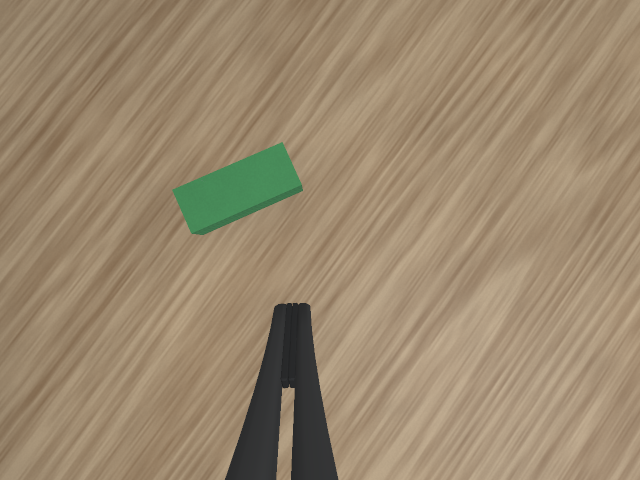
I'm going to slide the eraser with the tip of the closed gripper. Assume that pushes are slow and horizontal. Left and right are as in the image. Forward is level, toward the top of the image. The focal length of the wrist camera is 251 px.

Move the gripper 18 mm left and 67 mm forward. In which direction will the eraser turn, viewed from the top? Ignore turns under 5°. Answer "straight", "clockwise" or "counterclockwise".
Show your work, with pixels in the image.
The push goes from [292, 307] to [253, 156].
In the image, it goes mostly up.
The center of mass is at [241, 190].
The push's line passes right of the center of mass.
Pushing up, right of the center of mass, turns it counterclockwise.
Answer: counterclockwise

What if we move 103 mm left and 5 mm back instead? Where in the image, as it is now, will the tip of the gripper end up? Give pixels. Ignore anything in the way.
[50, 321]

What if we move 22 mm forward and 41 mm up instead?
[280, 258]
